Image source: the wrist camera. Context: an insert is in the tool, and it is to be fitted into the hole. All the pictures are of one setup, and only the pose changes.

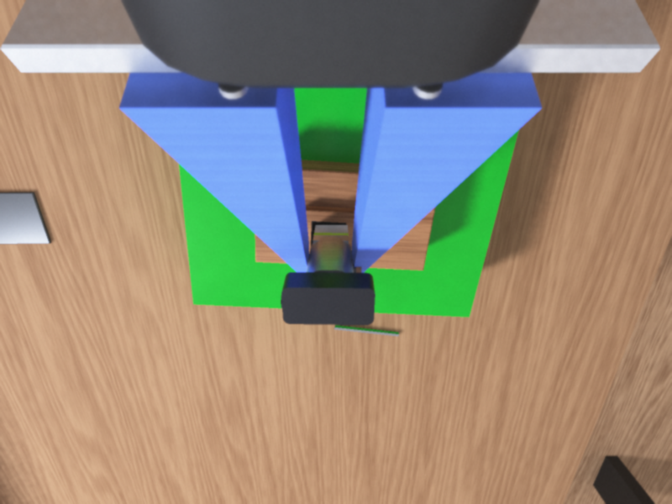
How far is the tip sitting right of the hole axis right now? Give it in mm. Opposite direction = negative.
2.0
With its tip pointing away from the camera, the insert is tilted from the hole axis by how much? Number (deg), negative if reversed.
2
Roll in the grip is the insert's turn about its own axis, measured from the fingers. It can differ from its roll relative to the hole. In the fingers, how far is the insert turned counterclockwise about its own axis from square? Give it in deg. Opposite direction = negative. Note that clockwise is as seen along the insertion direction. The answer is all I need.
0
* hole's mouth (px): (328, 238)
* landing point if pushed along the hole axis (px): (331, 238)

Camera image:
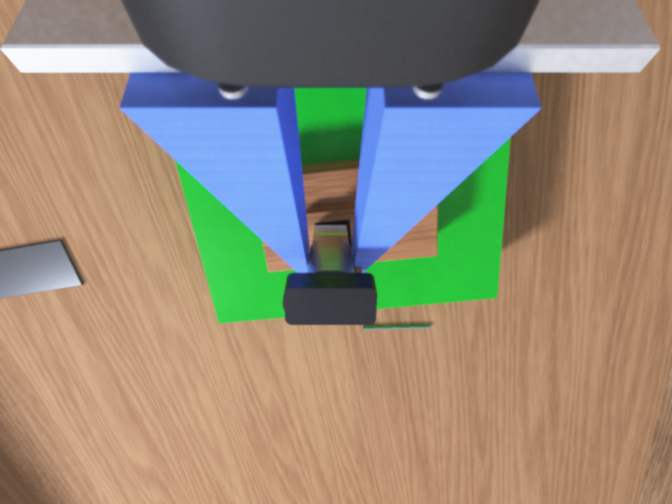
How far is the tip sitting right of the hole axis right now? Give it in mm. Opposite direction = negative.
-1.8
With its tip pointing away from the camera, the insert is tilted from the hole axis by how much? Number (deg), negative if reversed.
0
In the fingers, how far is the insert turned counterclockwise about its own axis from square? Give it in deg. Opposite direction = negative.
0
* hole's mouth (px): (333, 237)
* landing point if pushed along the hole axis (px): (330, 238)

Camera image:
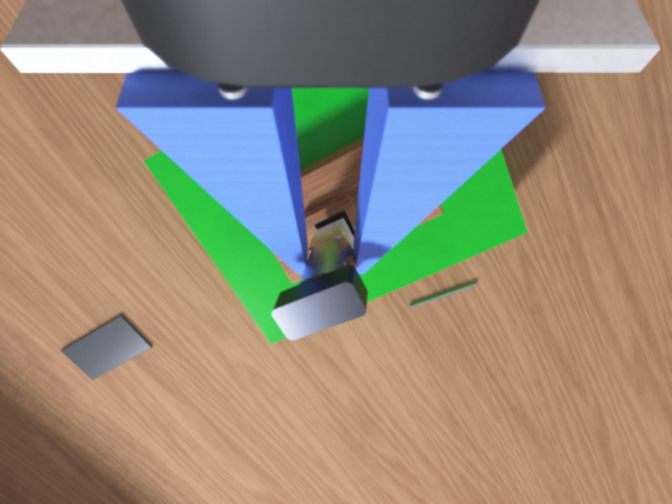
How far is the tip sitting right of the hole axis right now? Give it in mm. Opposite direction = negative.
0.0
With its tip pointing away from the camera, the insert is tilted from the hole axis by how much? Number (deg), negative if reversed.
-3
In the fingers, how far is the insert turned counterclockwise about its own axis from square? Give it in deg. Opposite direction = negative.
27
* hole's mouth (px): (336, 231)
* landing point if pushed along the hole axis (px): (336, 231)

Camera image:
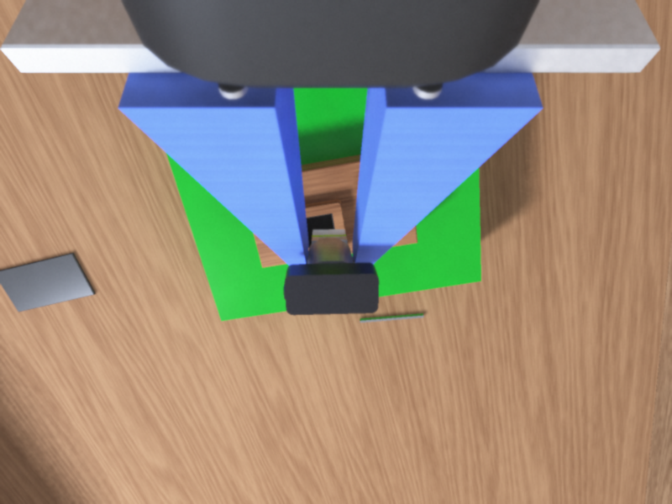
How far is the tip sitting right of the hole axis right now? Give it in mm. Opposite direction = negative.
5.8
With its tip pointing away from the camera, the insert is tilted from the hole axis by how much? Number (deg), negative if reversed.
5
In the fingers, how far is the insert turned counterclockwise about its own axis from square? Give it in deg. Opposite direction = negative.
1
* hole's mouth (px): (319, 231)
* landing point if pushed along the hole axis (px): (328, 233)

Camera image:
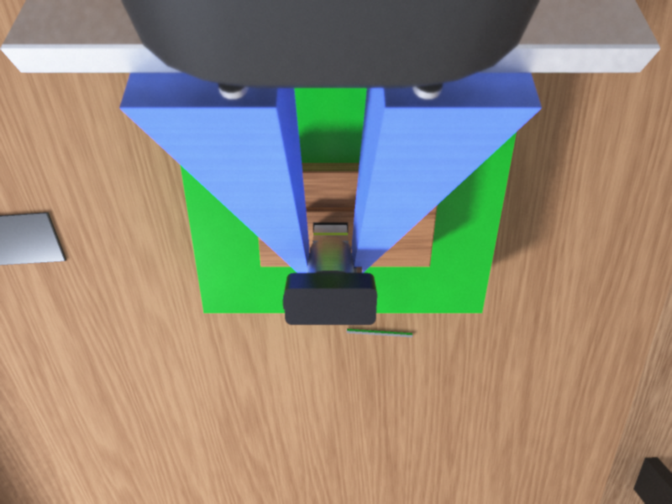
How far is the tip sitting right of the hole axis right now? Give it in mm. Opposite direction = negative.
0.0
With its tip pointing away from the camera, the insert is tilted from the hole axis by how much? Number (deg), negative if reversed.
0
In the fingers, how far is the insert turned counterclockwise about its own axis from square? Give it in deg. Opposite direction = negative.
0
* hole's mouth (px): (330, 238)
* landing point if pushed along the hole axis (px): (330, 238)

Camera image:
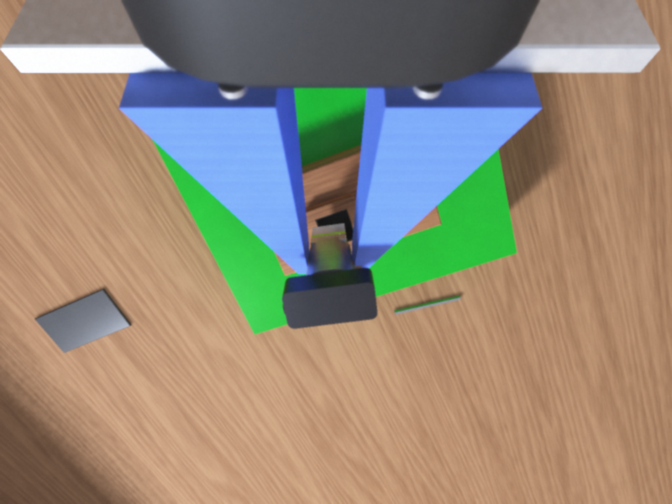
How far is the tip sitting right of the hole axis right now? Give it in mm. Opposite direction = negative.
-3.2
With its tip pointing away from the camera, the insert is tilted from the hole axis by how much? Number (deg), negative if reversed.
0
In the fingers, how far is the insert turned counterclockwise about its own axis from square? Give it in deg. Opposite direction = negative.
8
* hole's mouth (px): (336, 229)
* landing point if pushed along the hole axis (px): (330, 233)
